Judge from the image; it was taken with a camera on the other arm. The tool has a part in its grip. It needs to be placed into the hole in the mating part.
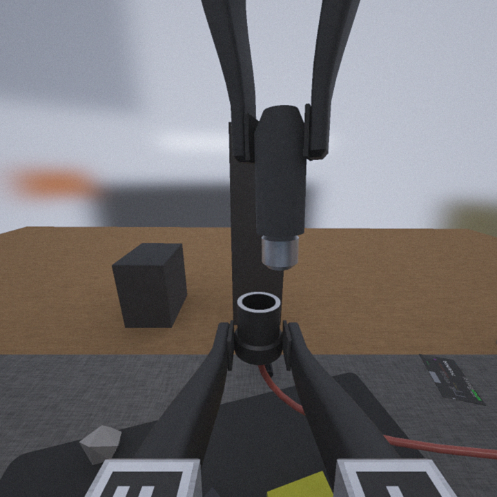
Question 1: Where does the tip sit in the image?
x=279, y=266
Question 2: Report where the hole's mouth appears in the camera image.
x=258, y=301
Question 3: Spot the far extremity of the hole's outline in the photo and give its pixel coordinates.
x=259, y=293
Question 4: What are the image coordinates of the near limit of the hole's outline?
x=257, y=310
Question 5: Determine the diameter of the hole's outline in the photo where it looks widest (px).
34 px
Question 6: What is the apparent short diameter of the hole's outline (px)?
16 px
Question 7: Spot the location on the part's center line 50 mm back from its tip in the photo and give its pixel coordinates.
x=280, y=129
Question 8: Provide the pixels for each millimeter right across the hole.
2.3
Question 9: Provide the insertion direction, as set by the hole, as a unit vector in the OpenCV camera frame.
[0.00, 0.97, 0.26]
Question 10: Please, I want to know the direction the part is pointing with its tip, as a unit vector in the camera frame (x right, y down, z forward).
[0.03, 0.96, 0.26]
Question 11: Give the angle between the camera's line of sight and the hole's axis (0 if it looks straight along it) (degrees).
62 deg
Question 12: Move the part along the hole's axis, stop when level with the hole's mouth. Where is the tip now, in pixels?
x=278, y=303
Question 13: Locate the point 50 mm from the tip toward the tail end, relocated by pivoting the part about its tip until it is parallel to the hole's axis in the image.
x=284, y=129
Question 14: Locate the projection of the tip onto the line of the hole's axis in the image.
x=259, y=264
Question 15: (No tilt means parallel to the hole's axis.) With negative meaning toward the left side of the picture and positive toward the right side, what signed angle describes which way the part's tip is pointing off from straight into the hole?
+2°
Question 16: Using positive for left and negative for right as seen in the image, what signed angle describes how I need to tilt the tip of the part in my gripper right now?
2°
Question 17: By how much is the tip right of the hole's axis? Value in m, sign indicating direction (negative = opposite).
0.0084
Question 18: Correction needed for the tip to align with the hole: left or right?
Left
